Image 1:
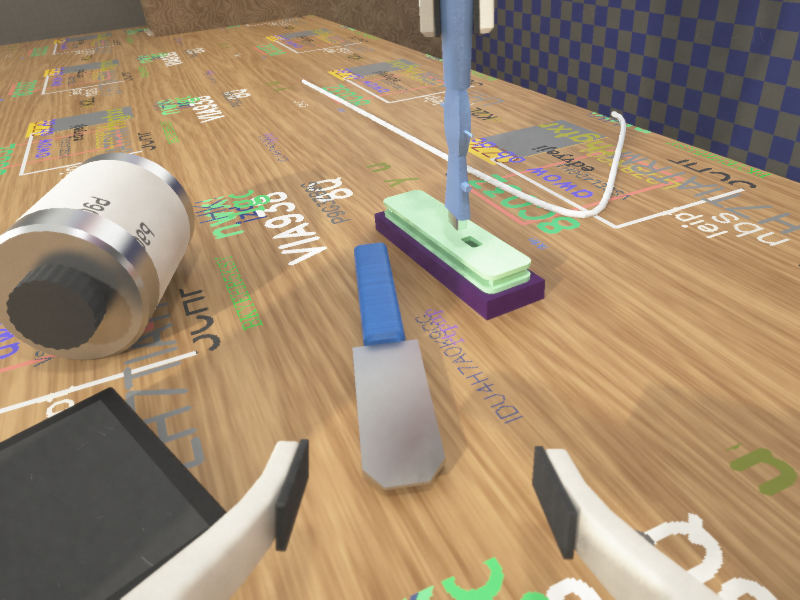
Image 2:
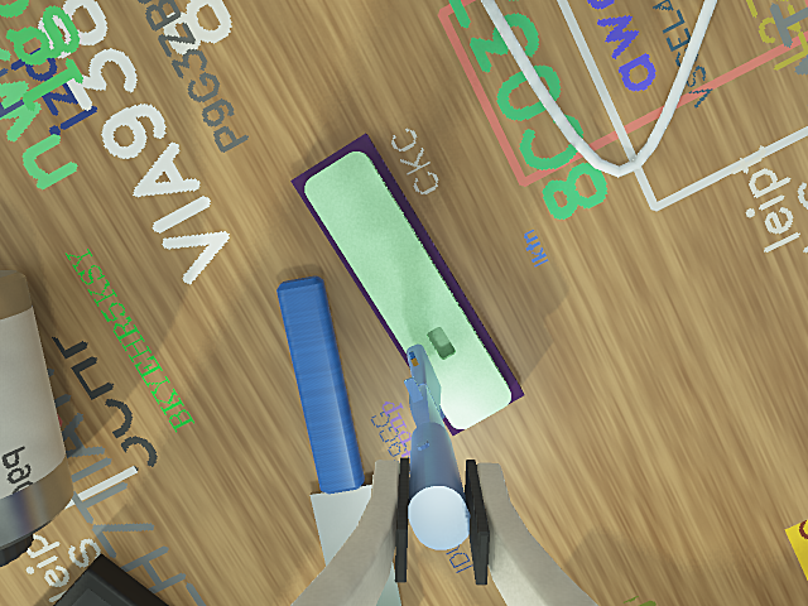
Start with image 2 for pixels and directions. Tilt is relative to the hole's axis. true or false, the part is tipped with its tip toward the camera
true

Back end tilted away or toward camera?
away

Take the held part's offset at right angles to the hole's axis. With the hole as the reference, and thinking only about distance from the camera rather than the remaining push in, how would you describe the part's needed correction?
Closer to the camera

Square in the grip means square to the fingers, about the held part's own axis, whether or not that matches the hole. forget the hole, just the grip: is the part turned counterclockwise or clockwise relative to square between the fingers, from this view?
counterclockwise

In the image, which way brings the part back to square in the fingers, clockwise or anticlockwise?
clockwise

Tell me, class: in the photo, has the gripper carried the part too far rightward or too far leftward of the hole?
It has carried it too far leftward.

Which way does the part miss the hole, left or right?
left

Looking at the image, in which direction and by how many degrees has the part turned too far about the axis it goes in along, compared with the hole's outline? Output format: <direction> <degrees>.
clockwise 8

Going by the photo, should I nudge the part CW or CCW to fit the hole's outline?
Nudge it 8° CCW.
